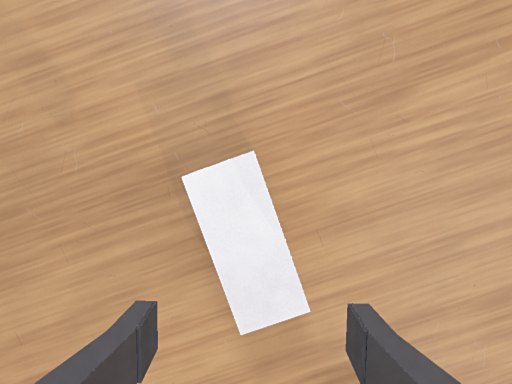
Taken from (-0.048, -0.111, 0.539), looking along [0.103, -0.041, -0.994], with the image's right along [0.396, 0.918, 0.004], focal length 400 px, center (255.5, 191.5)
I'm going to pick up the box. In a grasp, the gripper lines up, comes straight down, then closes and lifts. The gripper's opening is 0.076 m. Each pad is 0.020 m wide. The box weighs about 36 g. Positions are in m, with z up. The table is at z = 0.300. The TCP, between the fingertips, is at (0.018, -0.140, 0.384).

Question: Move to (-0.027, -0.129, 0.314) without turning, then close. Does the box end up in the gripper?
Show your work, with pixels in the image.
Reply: Open fingertips: (171, 192) and (305, 194)
Their height above the table: 0.014 m
Way in: clear.
The fingers overlap it by 0.033 m from their tips.
Width at the pads: 0.045 m
Once gripped, the pads press on it about 5° from head-on.
Weight: about 36 g
Center of mass: (247, 235), 0.023 m horizontally from the middle of where it's gripped
The pads can hold that.
Answer: Yes.

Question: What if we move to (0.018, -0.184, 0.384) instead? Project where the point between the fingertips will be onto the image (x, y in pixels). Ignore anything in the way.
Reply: (153, 366)
